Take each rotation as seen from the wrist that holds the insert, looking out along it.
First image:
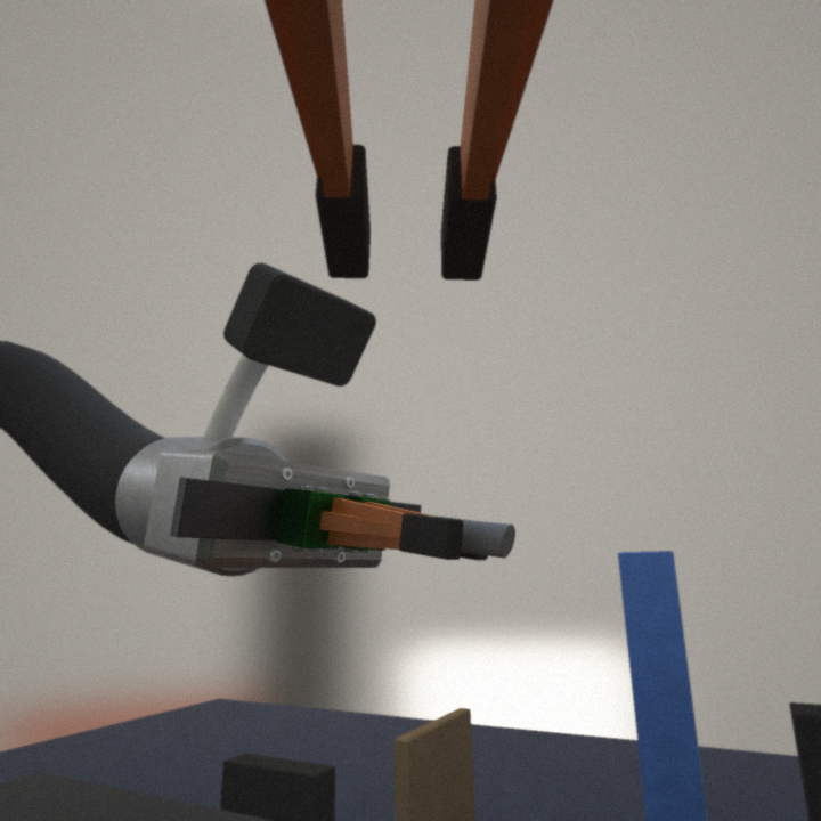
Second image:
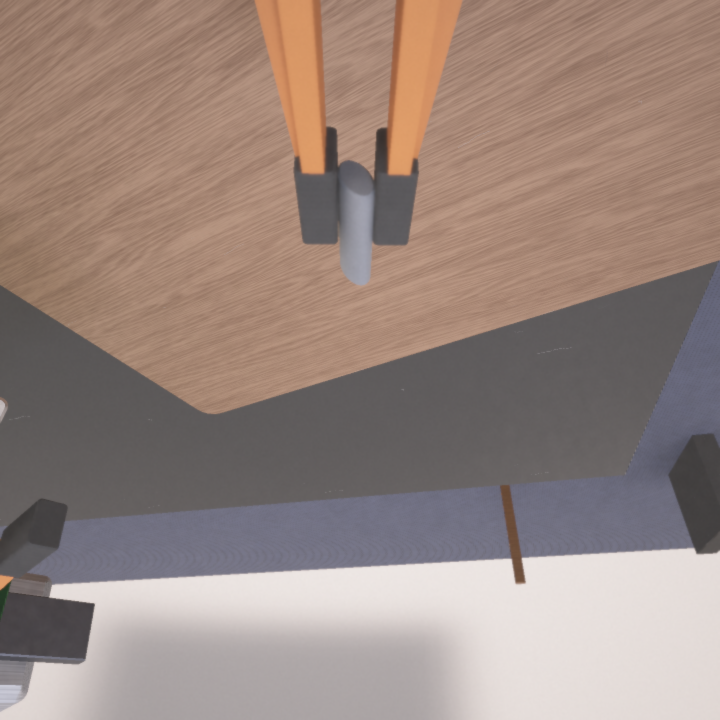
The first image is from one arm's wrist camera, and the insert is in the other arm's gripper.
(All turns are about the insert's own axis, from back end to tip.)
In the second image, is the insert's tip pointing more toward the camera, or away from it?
away
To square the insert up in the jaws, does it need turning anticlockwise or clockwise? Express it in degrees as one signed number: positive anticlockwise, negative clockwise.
-25
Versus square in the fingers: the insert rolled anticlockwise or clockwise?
anticlockwise
